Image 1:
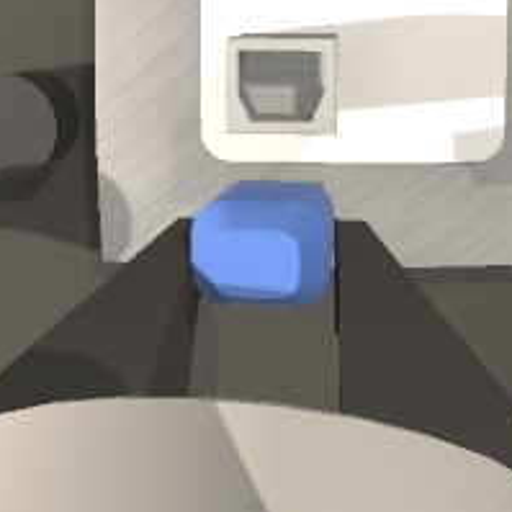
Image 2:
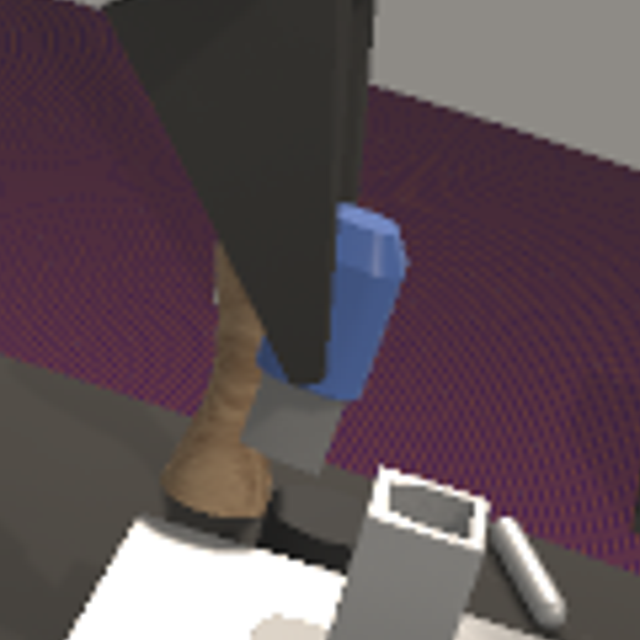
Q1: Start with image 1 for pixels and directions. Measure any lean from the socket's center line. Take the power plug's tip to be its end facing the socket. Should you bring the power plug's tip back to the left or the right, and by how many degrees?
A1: The left, 2.3°

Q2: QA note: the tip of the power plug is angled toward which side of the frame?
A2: Right

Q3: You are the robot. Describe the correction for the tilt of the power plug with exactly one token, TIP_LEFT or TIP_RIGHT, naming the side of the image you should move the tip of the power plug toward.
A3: TIP_LEFT

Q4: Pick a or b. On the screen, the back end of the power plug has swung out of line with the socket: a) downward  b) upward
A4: b

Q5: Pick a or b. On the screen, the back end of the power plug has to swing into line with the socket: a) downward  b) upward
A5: a

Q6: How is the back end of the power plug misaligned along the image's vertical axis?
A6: Tilted up

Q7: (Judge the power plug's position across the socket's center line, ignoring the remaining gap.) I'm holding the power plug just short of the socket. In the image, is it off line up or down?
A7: down

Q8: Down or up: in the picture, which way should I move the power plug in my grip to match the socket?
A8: up

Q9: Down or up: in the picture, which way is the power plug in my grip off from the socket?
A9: down
